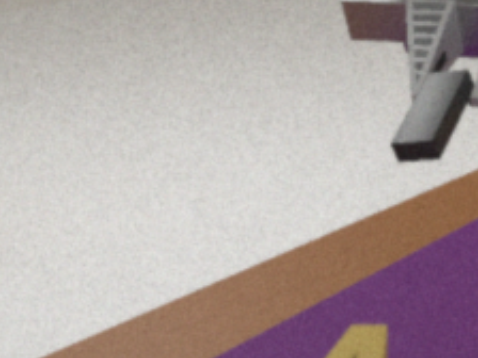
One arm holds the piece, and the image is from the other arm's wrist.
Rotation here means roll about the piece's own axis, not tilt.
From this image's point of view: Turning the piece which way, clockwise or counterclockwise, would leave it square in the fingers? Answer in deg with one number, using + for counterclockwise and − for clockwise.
-10
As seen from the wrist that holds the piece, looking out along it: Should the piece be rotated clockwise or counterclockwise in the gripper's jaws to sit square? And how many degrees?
Counterclockwise, 10 degrees
